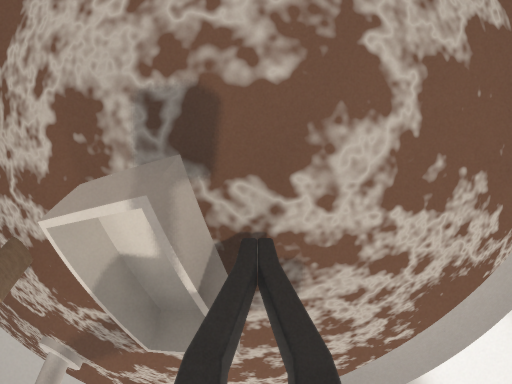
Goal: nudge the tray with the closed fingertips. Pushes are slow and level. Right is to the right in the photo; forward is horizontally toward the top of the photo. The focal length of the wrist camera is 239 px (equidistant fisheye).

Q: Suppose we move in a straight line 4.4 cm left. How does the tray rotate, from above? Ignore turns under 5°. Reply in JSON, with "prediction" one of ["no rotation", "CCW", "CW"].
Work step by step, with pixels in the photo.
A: The push goes from (257, 252) to (173, 249).
In the photo, it goes mostly left.
The center of mass is at (157, 272). Projected to the push's height, it's at (160, 265).
The push's line passes above the center of mass.
Pushing left, above the center of mass, turns it counterclockwise.
Answer: {"prediction": "CCW"}

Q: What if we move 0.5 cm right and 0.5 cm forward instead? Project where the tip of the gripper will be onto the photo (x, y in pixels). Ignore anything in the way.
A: (267, 244)

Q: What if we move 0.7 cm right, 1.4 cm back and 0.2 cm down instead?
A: (270, 268)

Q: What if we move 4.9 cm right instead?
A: (349, 249)

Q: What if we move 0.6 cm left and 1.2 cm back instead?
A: (246, 268)
